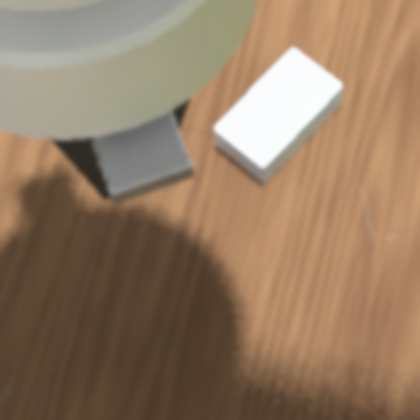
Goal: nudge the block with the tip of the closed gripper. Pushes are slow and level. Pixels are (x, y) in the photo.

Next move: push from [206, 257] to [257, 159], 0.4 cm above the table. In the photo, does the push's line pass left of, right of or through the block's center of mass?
Through it

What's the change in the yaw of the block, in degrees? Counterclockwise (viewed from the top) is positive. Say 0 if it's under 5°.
0
